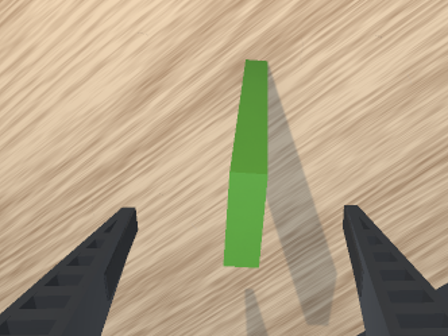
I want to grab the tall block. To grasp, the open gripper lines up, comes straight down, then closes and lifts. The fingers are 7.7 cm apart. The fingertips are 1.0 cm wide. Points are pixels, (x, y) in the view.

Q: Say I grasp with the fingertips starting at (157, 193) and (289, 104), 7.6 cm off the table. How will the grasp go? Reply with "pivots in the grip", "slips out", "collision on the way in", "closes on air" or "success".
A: success
